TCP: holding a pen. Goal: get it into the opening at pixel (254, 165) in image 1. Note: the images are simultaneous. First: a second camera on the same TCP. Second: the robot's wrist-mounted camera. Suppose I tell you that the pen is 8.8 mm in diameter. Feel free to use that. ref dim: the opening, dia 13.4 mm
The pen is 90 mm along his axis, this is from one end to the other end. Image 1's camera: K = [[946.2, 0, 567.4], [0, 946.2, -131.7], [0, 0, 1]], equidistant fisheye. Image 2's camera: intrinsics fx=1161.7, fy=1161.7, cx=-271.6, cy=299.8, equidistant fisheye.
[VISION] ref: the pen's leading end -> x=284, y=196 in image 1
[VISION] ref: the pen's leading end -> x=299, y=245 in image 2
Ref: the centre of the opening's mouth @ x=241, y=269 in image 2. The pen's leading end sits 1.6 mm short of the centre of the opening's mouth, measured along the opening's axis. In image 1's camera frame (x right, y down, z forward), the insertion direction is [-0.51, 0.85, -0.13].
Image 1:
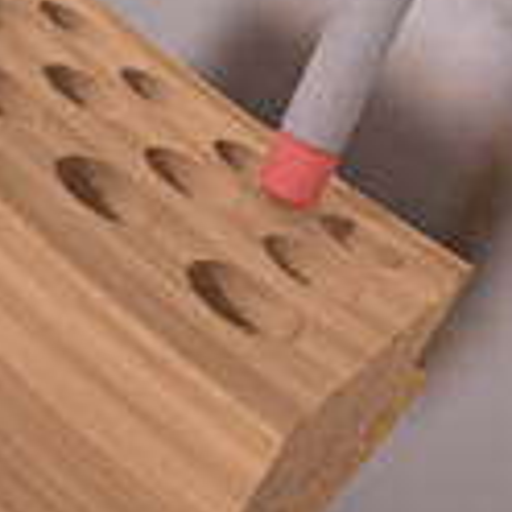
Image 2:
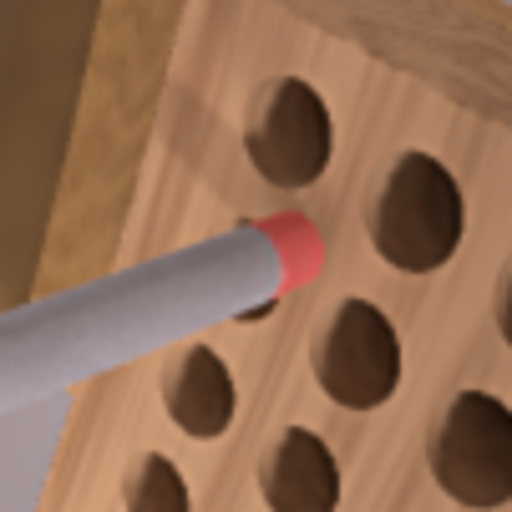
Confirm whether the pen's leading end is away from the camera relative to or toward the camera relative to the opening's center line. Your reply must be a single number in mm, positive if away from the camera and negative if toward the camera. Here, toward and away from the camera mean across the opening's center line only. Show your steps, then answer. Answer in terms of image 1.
Image 1: leading end at x=284, y=196, opening at x=254, y=165
Image 2: leading end at x=299, y=245, opening at x=241, y=269
Let g be the gap along the axis, d the offset away from image 1's camera, and s the offset to the right in image 1
s ≈ 5.7 mm
In image 1 it looks -1.5 mm out along the axis: 0.95 g + 0.3 d - 0.01 s = -1.5
In image 2 it looks -7.6 mm out along the axis: 0.65 g + 0.69 d - 0.33 s = -7.6
Solving: g = 1.6 mm, d = -9.8 mm
Answer: -9.8
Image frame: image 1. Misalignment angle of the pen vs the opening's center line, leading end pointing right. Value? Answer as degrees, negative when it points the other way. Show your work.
Leading end at x=284, y=196
20 mm back along its center line: x=346, y=63
If it were straight, that would be at x=358, y=70
The difference has a component of 13.6 px left
At about 7.71 px/mm, that's 13.6 / 7.71 = 1.8 mm
Its rear end leans asin(1.8 / 20) = 5° that way, so its leading end points right
Answer: 5
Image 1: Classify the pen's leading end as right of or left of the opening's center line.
Right
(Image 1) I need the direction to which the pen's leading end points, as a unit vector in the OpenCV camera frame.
[-0.43, 0.89, -0.15]
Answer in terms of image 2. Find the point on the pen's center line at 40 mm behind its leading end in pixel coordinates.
x=44, y=346
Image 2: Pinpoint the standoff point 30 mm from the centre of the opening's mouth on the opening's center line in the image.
x=68, y=318
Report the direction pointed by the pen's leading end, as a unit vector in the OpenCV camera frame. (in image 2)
[0.89, -0.27, 0.37]
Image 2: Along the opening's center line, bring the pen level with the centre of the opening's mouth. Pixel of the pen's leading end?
x=307, y=242
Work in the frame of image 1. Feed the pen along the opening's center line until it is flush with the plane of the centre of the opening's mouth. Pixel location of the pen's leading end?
x=279, y=205
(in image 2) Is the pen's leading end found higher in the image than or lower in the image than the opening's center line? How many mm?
Higher, 0.8 mm
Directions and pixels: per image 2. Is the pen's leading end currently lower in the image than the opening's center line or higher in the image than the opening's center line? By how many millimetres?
Higher, 0.8 mm
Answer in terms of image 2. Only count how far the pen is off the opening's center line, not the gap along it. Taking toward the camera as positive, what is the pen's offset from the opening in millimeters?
11.3 mm
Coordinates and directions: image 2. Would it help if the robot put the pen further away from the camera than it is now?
Yes
